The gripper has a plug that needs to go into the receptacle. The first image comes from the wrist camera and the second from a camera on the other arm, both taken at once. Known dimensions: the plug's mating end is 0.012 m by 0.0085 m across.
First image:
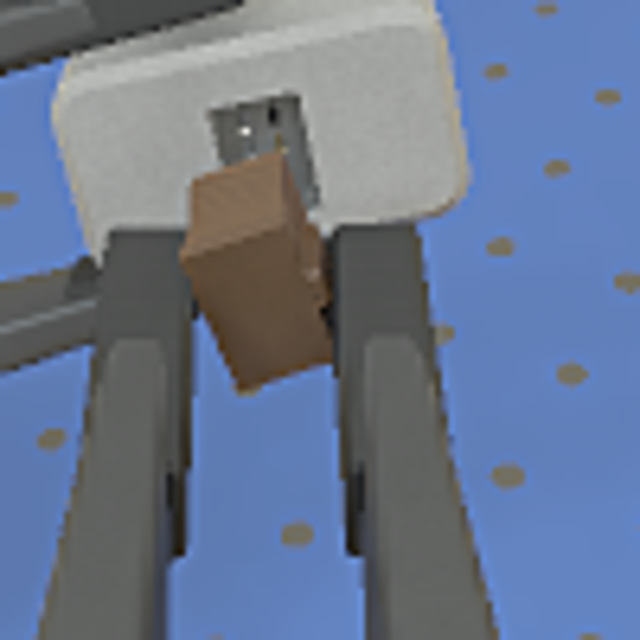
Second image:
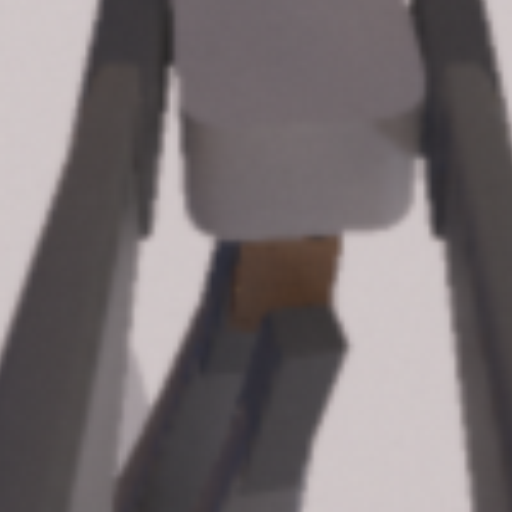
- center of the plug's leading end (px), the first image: x=259, y=219
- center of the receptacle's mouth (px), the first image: x=265, y=159
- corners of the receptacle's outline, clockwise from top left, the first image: x=207, y=110, x=297, y=91, x=323, y=207, x=235, y=225
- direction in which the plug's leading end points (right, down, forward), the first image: [0.01, -0.50, 0.87]
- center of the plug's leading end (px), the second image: x=293, y=223
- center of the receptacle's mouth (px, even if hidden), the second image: x=277, y=100
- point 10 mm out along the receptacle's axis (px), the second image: x=277, y=162
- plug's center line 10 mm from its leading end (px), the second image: x=286, y=275
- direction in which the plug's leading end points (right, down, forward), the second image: [0.09, -0.75, -0.65]
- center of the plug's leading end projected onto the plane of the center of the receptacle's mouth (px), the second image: x=295, y=101
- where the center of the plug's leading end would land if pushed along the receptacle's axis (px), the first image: x=258, y=142
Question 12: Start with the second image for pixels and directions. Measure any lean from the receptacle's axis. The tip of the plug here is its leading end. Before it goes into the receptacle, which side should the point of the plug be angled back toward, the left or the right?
It should be angled back toward the left.
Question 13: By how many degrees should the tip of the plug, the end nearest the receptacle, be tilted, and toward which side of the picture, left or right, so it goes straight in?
5° to the left
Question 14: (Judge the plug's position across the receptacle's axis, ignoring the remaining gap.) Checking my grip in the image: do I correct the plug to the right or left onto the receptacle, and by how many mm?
Left, 2.0 mm
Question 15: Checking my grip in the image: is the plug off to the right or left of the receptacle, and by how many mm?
Right, 2.0 mm
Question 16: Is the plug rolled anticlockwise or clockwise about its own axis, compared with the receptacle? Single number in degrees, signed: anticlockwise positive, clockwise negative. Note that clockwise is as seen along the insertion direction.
+8
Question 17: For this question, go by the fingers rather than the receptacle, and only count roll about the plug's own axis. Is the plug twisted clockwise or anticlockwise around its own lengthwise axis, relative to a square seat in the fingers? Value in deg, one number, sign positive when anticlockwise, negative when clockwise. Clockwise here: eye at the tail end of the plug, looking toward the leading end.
+20
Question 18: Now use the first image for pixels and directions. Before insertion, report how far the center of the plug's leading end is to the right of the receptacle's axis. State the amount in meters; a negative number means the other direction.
-0.0007
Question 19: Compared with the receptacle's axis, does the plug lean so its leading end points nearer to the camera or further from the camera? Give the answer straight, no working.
nearer
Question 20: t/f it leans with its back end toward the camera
false
